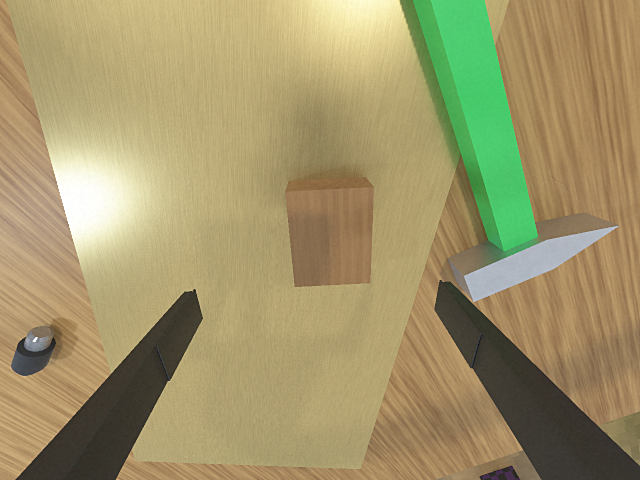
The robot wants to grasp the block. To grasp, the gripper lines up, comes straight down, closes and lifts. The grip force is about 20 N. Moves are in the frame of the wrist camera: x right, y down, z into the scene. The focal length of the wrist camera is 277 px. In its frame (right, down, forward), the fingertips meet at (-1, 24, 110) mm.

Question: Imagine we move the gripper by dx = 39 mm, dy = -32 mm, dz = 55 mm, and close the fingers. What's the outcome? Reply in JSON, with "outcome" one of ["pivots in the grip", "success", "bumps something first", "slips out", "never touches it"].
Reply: {"outcome": "bumps something first"}

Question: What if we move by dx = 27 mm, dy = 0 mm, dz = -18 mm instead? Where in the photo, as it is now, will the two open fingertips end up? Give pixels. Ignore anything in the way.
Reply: (257, 316) and (538, 305)

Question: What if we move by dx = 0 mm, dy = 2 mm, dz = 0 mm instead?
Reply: (199, 308) and (436, 299)
